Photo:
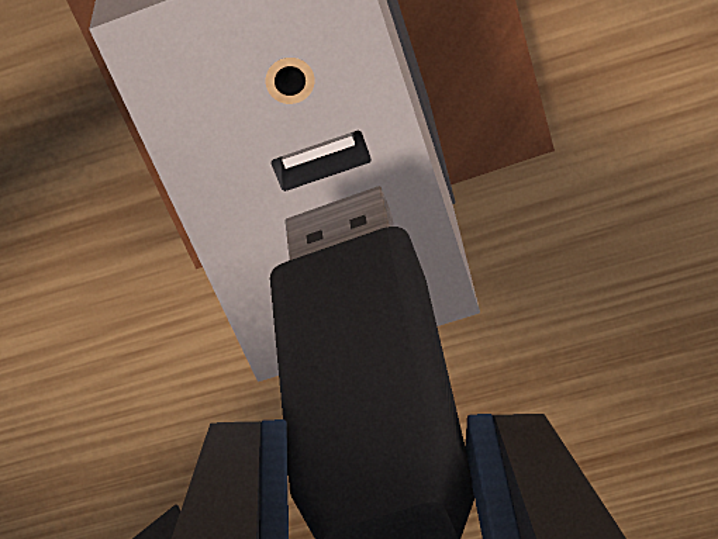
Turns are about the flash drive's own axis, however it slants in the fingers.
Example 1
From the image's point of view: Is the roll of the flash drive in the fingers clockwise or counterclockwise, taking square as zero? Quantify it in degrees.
Counterclockwise, 19.2°
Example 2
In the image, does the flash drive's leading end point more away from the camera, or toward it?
Away
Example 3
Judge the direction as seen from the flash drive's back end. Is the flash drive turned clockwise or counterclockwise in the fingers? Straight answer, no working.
Counterclockwise
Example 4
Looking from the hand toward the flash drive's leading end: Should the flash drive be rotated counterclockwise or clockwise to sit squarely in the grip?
Clockwise
